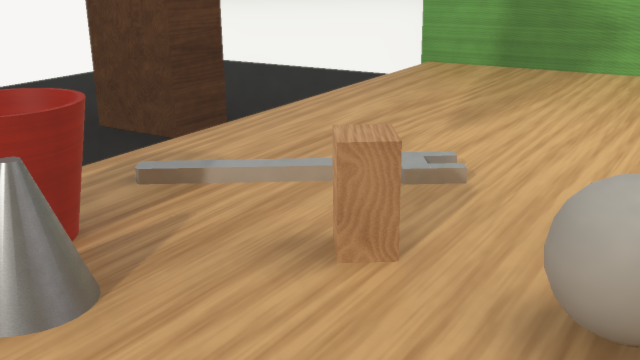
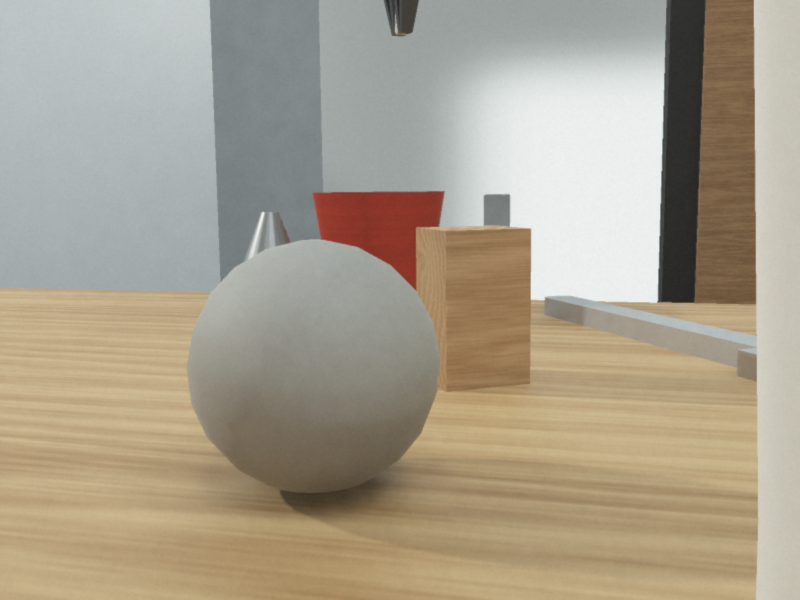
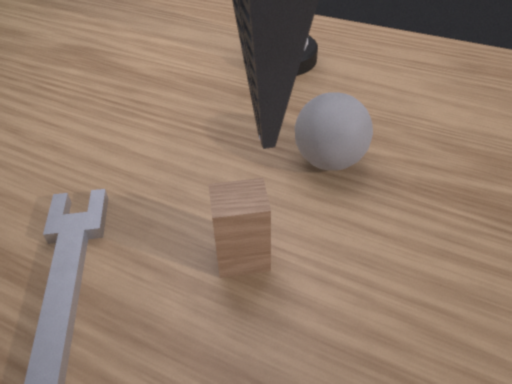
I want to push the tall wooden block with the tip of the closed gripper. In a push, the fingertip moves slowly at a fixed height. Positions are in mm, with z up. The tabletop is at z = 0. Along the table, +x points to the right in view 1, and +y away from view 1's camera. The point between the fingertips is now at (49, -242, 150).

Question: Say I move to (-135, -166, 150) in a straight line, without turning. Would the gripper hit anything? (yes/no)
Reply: no
